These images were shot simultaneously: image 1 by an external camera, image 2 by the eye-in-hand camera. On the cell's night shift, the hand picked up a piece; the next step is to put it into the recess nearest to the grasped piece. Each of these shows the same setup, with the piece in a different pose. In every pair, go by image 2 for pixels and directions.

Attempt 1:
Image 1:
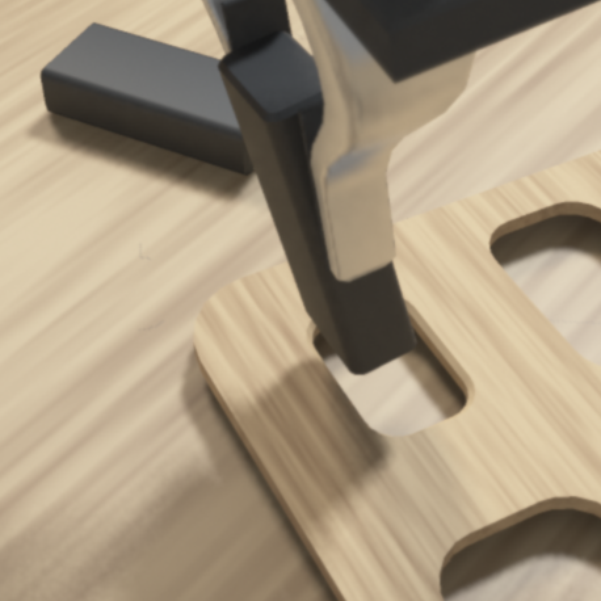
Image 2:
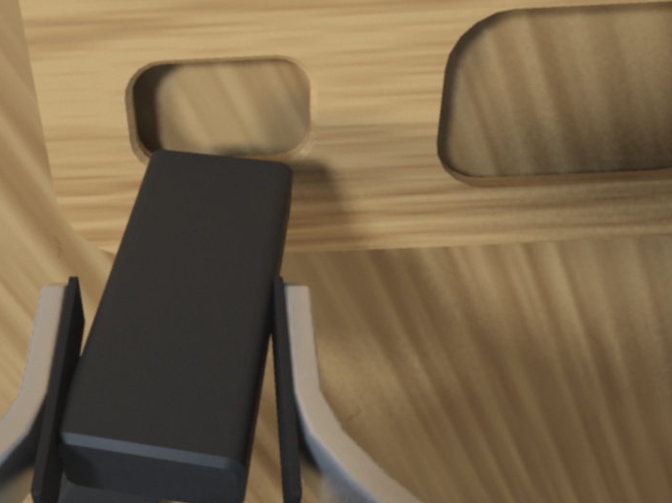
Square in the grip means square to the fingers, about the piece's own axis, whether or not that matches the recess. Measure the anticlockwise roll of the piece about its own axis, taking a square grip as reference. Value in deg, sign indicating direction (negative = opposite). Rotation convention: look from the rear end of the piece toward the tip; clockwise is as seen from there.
+1
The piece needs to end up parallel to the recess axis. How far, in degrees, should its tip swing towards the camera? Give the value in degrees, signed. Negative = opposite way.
-12
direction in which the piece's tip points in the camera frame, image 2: [0.18, -0.70, 0.70]

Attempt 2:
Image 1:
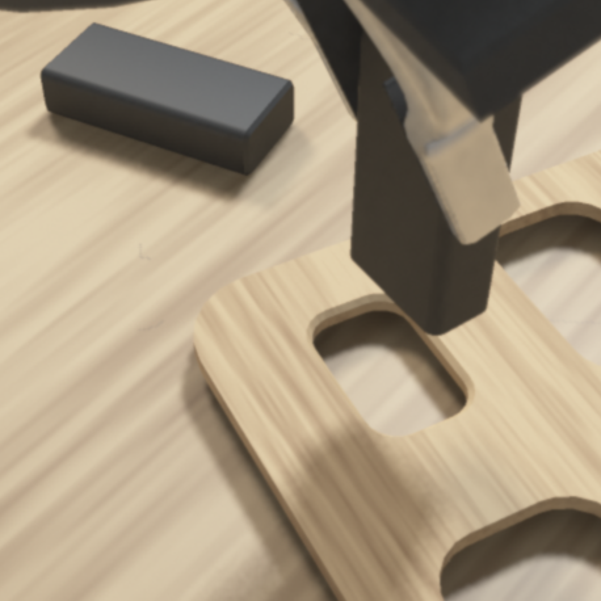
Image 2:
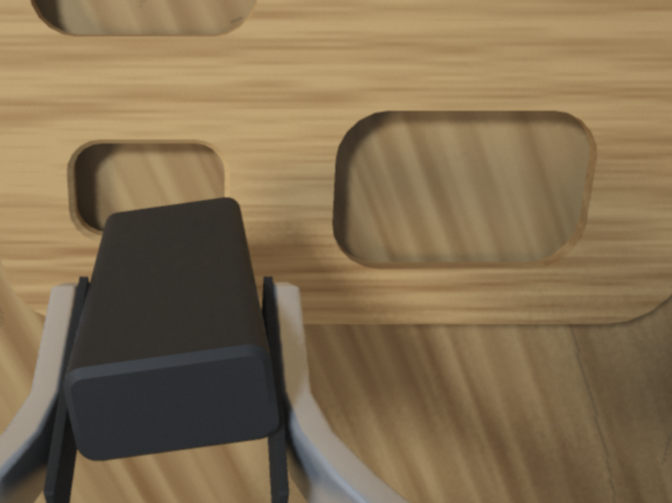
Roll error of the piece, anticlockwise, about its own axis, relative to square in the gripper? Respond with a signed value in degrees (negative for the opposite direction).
+8
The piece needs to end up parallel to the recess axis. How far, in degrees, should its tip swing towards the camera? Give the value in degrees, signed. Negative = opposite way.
0
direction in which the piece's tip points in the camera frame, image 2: [-0.03, -0.33, 0.94]
